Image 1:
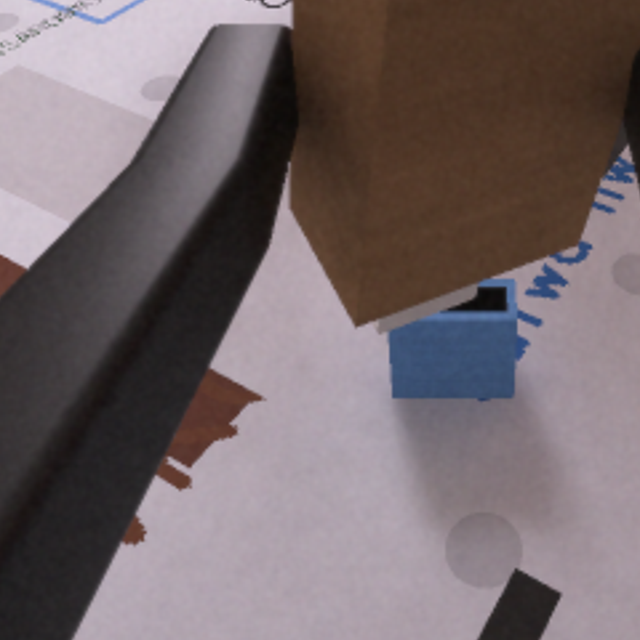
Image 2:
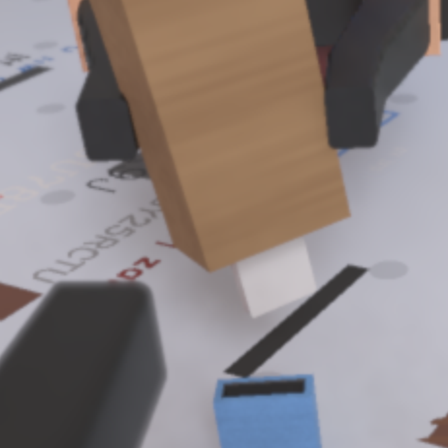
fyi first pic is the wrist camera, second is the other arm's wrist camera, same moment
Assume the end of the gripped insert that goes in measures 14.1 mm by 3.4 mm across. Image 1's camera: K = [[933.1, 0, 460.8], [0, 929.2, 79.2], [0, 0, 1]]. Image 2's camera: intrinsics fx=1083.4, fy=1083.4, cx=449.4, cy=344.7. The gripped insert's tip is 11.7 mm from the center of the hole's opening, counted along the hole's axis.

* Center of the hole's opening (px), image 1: (452, 299)
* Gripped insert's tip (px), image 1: (421, 306)
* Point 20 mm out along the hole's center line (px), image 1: (451, 195)
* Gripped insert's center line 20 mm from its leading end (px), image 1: (440, 197)
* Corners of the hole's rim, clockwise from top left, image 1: (401, 287), (504, 287), (505, 310), (399, 310)
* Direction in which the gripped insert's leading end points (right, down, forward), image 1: [-0.14, 0.77, 0.62]
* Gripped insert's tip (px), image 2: (281, 302)
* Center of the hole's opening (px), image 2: (263, 388)
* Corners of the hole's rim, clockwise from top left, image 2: (225, 383), (304, 379), (303, 392), (222, 397)
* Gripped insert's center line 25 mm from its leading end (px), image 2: (248, 181)
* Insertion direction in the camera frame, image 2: [0.03, 0.84, 0.54]
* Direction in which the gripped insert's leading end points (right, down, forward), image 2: [0.17, 0.86, 0.48]
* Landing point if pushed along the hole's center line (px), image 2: (288, 352)
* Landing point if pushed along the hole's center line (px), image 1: (423, 366)
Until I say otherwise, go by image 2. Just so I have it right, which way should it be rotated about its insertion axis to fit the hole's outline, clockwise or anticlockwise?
Clockwise
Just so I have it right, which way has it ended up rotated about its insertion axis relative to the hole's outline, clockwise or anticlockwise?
Anticlockwise
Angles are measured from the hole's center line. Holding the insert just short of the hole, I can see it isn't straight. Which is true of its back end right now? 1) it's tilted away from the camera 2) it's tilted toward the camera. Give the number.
1
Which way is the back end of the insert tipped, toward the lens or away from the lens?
Away from the lens
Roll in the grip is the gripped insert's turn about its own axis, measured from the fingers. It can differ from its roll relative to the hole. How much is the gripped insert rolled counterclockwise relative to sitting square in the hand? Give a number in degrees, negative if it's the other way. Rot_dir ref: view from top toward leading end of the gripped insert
+30
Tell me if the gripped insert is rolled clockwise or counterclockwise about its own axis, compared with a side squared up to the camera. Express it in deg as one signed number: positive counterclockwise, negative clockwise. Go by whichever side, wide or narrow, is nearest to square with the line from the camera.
+19
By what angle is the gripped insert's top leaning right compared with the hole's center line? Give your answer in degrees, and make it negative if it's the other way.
-7
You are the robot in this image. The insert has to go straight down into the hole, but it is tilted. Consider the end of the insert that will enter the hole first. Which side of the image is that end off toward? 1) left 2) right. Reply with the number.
2
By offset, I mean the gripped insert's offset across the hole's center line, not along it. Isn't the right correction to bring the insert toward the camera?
Yes
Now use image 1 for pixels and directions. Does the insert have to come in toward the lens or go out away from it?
out
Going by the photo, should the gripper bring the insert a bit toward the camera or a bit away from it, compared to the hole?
A bit away from the camera, 11.8 mm.
